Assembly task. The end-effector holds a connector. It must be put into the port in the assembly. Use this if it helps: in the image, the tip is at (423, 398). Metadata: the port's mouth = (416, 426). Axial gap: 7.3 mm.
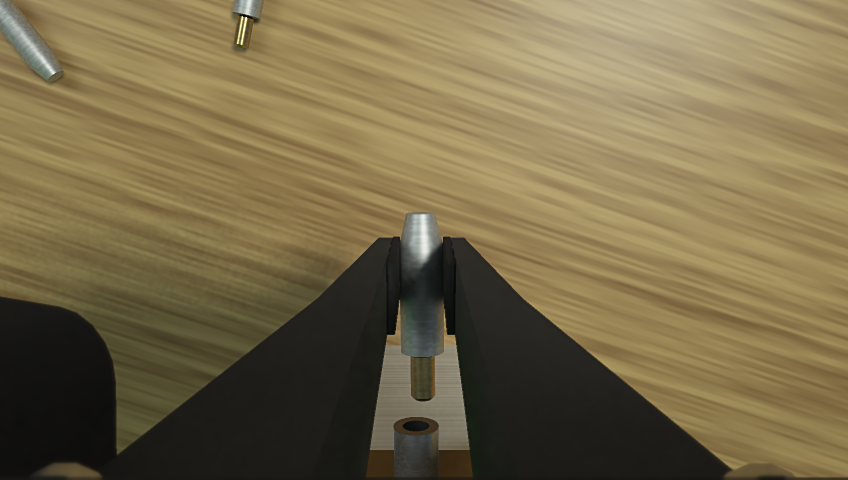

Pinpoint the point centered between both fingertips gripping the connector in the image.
(421, 266)

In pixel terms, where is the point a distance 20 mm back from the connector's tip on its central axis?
(422, 311)

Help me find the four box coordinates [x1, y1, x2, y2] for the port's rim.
[402, 420, 429, 431]

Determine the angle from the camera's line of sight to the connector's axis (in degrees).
70°

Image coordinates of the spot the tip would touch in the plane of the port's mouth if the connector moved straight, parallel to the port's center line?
(423, 429)

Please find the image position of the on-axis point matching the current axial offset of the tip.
(415, 395)

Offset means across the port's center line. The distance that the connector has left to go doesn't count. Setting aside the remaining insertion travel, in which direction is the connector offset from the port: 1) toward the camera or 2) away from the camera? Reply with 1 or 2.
1

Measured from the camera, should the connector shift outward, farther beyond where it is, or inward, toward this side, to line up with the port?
Outward
